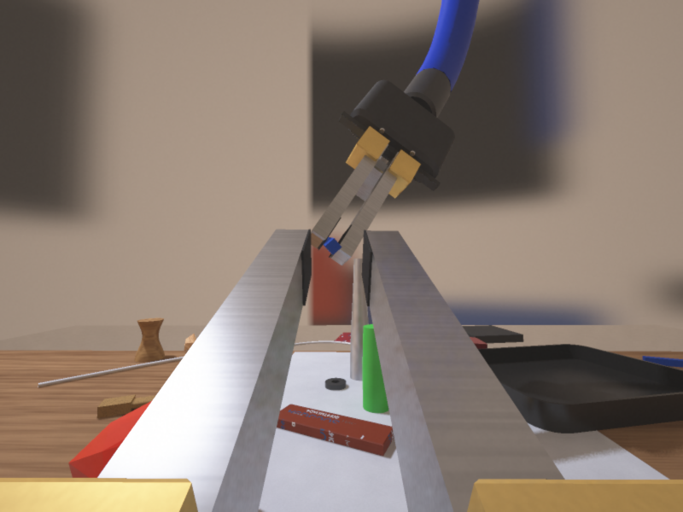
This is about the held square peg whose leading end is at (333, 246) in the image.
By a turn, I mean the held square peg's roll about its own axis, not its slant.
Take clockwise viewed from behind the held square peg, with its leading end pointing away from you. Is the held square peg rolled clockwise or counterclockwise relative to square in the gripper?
Counterclockwise
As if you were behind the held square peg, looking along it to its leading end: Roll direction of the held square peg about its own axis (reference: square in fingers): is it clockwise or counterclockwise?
Counterclockwise
